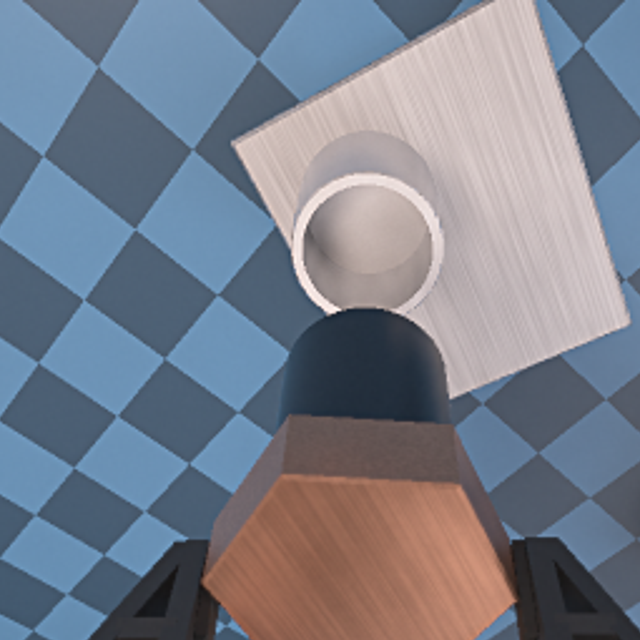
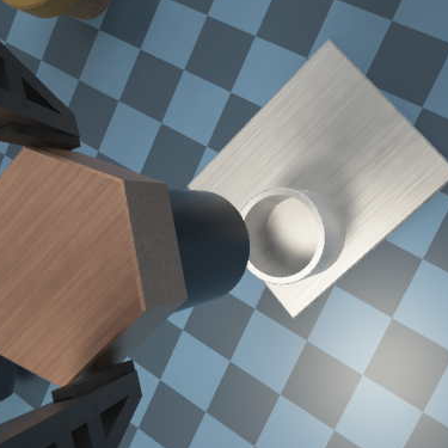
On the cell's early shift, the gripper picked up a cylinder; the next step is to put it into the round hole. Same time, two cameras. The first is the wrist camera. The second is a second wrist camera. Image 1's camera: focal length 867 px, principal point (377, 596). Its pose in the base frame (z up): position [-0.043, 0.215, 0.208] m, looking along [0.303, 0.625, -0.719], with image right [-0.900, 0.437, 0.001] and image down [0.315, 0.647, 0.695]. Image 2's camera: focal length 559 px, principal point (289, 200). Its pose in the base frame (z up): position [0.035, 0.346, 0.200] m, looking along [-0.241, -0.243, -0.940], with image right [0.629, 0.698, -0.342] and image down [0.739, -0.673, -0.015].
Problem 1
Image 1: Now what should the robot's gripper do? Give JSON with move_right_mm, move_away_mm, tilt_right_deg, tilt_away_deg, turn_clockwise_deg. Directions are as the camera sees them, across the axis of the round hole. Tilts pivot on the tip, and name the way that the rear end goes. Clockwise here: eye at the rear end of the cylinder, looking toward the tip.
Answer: {"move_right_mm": 0.0, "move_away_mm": 0.2, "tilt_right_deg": 0, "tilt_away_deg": 0, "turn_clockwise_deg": 0}
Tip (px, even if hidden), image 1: (365, 378)
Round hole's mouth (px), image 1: (367, 253)
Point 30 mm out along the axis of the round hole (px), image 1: (366, 314)
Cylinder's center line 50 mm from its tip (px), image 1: (362, 564)
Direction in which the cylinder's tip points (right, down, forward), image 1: [0.00, -0.69, 0.72]
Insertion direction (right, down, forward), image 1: [0.00, -0.69, 0.72]
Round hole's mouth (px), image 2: (278, 236)
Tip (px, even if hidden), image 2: (202, 245)
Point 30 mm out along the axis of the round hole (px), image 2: (243, 240)
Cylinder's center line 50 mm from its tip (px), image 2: (67, 262)
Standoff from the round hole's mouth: 55 mm
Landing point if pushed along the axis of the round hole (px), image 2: (278, 236)
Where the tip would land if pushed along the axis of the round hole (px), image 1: (367, 252)
